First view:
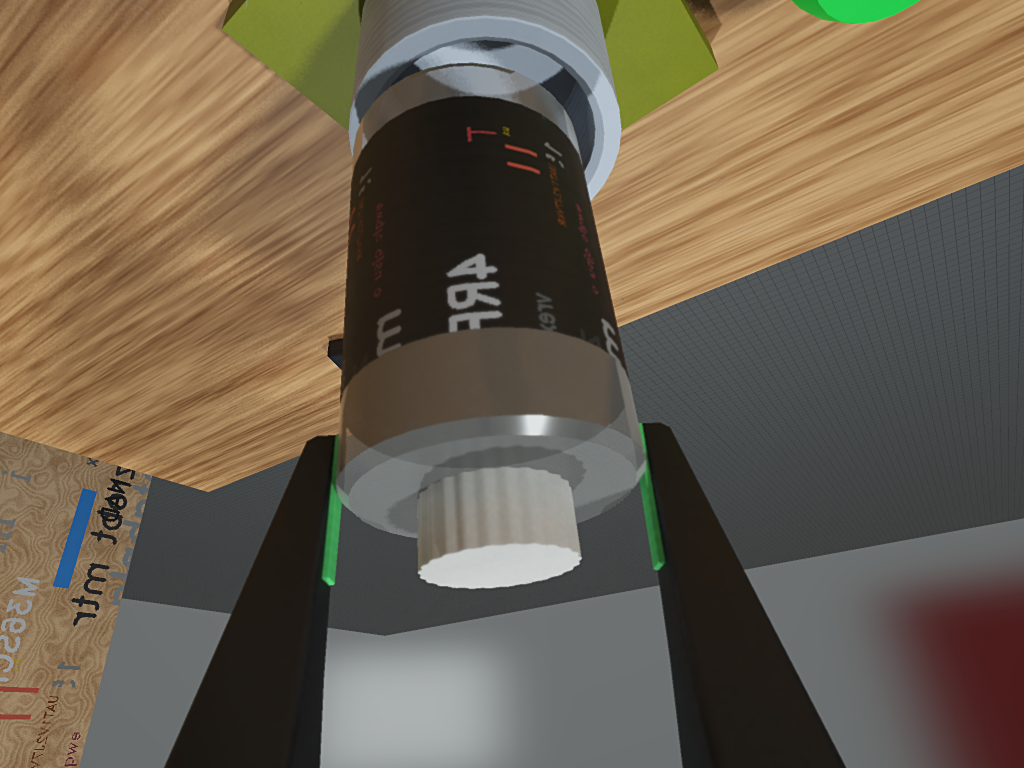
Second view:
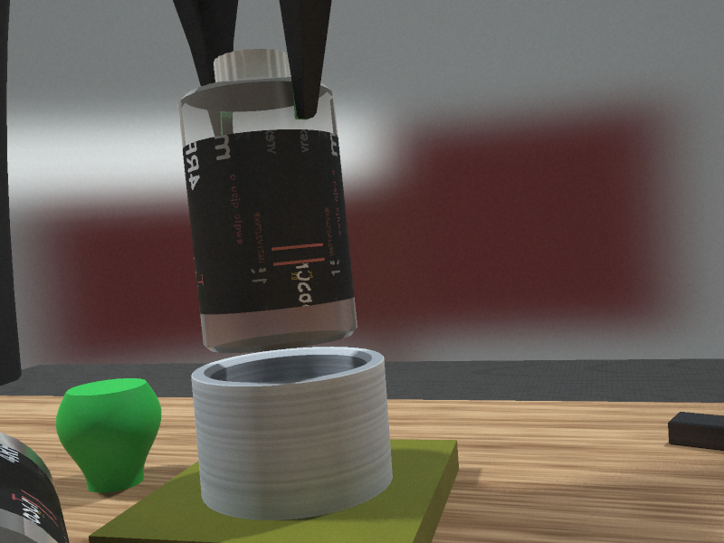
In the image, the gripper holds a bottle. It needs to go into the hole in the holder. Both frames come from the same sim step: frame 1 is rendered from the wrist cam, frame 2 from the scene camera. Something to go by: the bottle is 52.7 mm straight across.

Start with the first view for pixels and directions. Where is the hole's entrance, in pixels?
[486, 151]
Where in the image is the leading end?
[466, 161]
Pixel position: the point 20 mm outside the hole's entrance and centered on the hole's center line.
[489, 208]
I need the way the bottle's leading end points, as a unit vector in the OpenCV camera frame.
[-0.09, -0.86, 0.50]
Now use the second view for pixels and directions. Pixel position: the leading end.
[282, 340]
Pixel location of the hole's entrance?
[288, 363]
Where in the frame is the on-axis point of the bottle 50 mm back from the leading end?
[266, 196]
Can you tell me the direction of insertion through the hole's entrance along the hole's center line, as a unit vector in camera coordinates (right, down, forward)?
[0.07, 1.00, 0.06]
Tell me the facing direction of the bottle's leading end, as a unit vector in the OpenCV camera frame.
[0.10, 0.99, 0.02]
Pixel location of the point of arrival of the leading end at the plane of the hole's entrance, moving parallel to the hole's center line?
[284, 367]
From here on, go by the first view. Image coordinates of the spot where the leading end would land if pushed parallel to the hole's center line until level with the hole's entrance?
[466, 135]
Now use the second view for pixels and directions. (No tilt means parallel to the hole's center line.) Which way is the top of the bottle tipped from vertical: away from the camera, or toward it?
away
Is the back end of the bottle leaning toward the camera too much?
No
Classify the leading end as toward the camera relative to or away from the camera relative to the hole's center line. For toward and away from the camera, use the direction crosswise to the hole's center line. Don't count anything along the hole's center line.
toward
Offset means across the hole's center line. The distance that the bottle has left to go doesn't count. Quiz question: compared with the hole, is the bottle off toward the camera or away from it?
Toward it
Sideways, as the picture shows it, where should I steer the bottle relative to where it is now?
Further right
